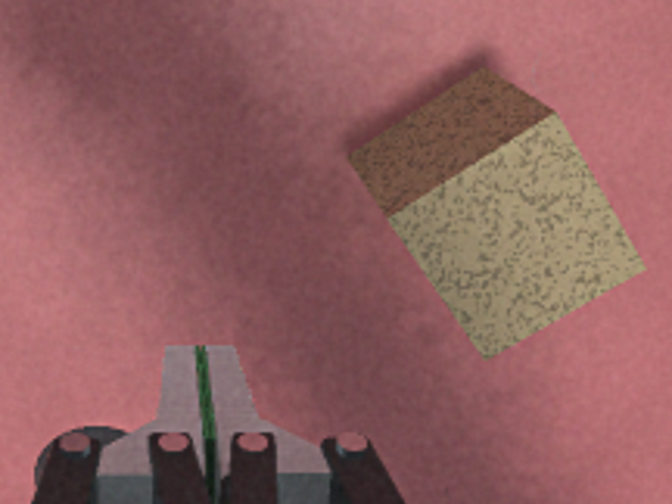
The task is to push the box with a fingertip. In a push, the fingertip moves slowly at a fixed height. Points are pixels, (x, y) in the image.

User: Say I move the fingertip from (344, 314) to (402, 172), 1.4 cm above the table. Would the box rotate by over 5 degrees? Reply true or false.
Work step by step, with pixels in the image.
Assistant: In the image, it goes mostly up.
The center of mass is at (484, 208). Projected to the push's height, it's at (469, 193).
The push's line passes left of the center of mass.
Pushing up, left of the center of mass, turns it clockwise.
Answer: true
